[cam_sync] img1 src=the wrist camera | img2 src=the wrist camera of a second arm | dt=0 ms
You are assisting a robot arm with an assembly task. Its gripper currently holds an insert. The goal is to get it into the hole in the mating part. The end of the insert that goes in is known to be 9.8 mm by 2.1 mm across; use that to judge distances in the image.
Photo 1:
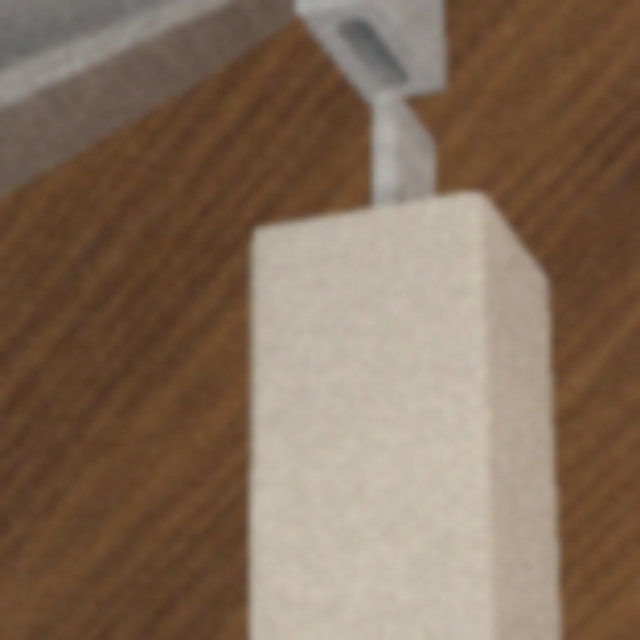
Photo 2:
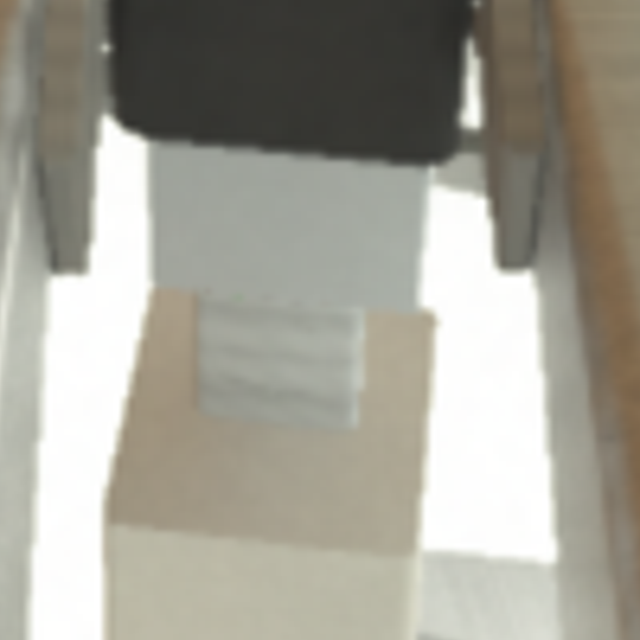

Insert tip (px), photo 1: (404, 120)
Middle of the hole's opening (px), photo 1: (373, 54)
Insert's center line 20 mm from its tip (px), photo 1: (408, 368)
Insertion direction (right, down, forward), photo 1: [-0.01, -0.99, 0.12]
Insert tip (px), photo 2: (279, 287)
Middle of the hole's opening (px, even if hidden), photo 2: (291, 254)
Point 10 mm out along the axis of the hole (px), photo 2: (289, 370)
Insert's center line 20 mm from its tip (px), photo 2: (274, 498)
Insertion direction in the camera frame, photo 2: [0.02, -0.79, -0.61]
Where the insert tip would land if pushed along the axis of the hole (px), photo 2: (280, 222)
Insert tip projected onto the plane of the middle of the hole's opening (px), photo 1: (403, 54)
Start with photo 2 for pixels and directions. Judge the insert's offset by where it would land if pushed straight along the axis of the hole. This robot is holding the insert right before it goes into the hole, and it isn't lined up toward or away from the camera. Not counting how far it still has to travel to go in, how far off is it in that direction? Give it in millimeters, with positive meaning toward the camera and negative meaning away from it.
-2.3 mm
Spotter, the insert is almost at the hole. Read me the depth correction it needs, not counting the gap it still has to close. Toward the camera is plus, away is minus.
+2.3 mm
